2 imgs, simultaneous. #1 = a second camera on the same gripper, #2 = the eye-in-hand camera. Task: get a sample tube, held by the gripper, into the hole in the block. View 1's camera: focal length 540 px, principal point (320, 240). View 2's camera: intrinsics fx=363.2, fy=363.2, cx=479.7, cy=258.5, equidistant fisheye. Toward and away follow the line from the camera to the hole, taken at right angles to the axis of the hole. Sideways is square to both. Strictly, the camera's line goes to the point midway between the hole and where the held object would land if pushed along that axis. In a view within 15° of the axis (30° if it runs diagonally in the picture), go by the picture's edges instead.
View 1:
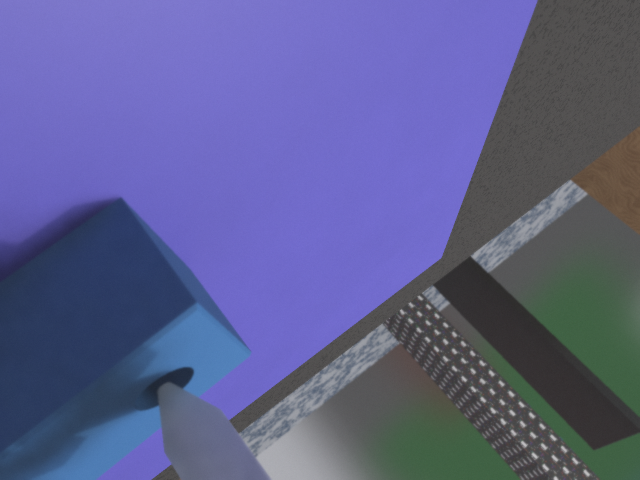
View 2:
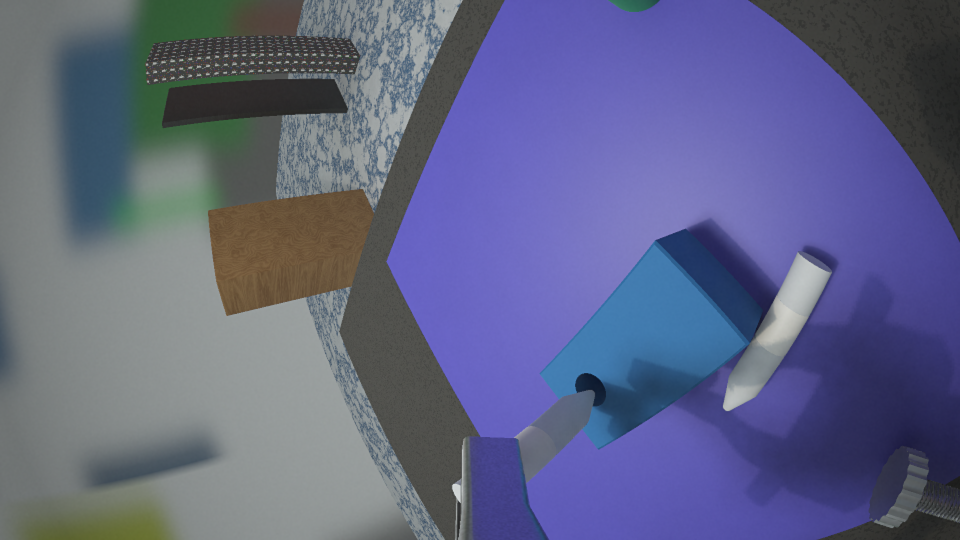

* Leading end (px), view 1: (164, 388)
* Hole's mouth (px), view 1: (165, 388)
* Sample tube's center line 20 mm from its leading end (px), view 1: (212, 459)
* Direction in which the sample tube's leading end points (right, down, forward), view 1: [-0.63, -0.61, 0.48]
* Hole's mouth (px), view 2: (590, 390)
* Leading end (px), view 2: (591, 393)
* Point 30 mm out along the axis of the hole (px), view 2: (539, 426)
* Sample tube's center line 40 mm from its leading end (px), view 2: (525, 455)
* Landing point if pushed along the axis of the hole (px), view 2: (591, 393)
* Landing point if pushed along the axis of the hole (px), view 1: (164, 386)
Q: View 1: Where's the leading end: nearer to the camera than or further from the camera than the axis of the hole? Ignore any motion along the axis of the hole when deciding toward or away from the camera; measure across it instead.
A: Nearer
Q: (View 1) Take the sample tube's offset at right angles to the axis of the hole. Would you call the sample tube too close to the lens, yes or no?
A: Yes
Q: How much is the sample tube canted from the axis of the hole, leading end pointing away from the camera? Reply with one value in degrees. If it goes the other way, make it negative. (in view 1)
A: 6
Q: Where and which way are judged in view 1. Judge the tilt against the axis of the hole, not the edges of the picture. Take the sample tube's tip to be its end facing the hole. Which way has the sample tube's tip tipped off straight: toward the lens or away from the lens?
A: Away from the lens, by 6°.
